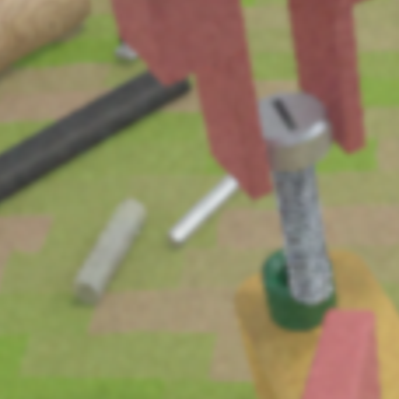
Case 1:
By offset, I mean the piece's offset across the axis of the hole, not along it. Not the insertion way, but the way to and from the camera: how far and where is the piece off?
8.2 mm too close to the camera
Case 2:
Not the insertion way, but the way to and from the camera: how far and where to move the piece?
8.2 mm farther from the camera
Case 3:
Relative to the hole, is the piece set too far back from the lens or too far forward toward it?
Too far forward toward the lens, 8.2 mm.
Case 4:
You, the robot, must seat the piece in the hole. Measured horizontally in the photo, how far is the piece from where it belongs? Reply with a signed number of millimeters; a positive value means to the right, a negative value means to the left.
+2.5 mm
